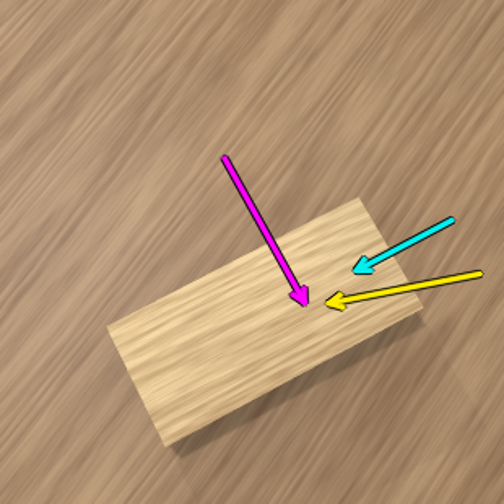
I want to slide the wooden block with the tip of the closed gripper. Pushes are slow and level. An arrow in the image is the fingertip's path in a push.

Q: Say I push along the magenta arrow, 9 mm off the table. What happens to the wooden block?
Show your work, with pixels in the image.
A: The push goes from (224, 158) to (304, 302).
In the image, it goes mostly down.
The center of mass is at (261, 319).
The push's line passes right of the center of mass.
Pushing down, right of the center of mass, turns it clockwise.
Answer: It slides, and turns clockwise by about 35° (seen from above).
